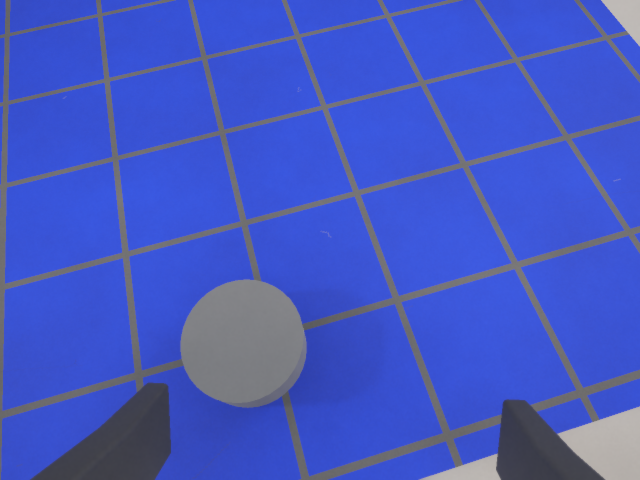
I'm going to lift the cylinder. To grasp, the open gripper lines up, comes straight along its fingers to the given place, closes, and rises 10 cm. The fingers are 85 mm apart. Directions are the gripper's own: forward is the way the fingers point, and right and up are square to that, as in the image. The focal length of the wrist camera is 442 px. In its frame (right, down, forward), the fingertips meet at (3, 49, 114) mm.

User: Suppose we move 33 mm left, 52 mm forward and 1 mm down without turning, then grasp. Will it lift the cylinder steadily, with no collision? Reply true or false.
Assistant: true

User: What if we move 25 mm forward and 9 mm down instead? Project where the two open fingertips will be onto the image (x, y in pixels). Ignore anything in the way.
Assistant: (201, 401) and (468, 414)

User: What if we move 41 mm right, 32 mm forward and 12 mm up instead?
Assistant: (331, 335) and (600, 346)

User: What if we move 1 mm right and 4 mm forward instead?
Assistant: (178, 411) and (495, 426)
